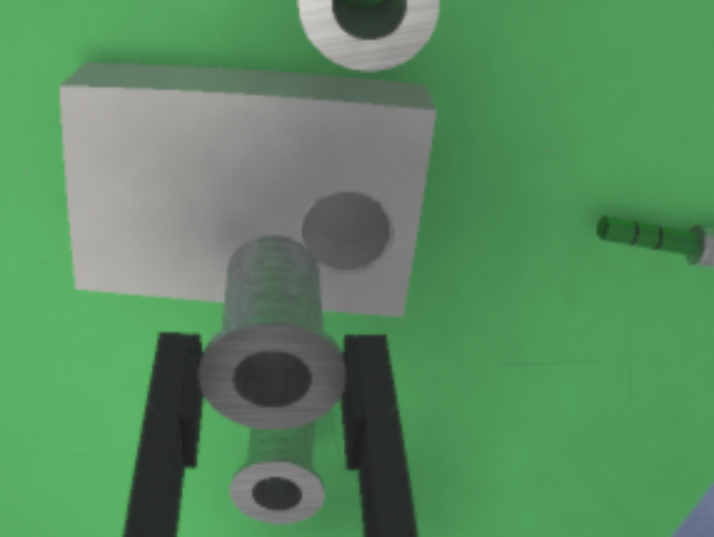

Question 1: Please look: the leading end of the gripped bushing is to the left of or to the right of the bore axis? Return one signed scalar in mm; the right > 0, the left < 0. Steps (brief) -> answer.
Leading end at (273, 274), bore at (346, 234)
Gap along the axis ≈ 17.9 mm
Pushed straight in, it lands at (278, 233)
Its miss has a component of 67.7 px to the left
Scale that way ≈ 4.35 px/mm
Offset = 67.7 / 4.35 = 15.6 mm
So: -15.6
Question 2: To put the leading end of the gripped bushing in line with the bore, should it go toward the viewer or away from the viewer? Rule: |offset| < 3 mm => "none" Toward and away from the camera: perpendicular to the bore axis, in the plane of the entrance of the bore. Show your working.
Leading end at (273, 274), bore at (346, 234)
Gap along the axis ≈ 17.9 mm
Pushed straight in, it lands at (278, 233)
Its miss has a component of 3.0 px away from the viewer
Scale that way ≈ 3.84 px/mm
Offset = 3.0 / 3.84 = 0.8 mm
So: none
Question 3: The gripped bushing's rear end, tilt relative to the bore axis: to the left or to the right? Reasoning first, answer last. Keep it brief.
Leading end at (273, 274)
30 mm back along its center line: (272, 372)
If it were straight, that would be at (261, 362)
The difference has a component of 11.1 px to the right
At about 5.64 px/mm, that's 11.1 / 5.64 = 2.0 mm
Its rear end leans asin(2.0 / 30) = 4° that way, so its leading end points to the left
So: right
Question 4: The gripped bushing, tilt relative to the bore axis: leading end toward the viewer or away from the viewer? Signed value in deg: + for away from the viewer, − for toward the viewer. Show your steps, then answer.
If it were straight, the gripped bushing would be seen about 32° from end-on
It's seen about 36° from end-on
Its rear end leans 36 - 32 = 4° away from the viewer, so its leading end points toward the viewer
So: -4
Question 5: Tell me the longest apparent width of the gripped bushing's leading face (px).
92
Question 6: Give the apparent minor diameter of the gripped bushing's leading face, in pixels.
74
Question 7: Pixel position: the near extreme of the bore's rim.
(349, 194)
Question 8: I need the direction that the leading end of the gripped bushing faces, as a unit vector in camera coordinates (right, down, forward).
[0.02, -0.58, 0.81]
